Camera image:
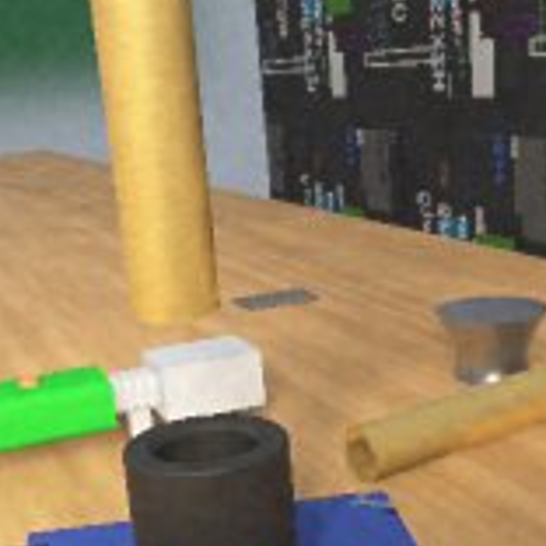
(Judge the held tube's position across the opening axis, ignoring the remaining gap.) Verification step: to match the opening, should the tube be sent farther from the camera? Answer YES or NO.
YES
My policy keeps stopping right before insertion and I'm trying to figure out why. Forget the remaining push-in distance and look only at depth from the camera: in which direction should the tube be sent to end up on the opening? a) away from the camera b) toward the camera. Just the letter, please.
a
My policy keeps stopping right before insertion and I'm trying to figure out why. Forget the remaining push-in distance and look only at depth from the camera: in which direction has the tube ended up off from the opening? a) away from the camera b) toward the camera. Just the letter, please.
b
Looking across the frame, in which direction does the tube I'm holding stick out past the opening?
To the left.
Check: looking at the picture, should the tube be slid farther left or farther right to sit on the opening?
Farther right
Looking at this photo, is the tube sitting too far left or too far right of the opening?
It's sitting too far left.
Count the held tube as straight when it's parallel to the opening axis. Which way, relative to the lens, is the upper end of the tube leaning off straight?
Toward the lens
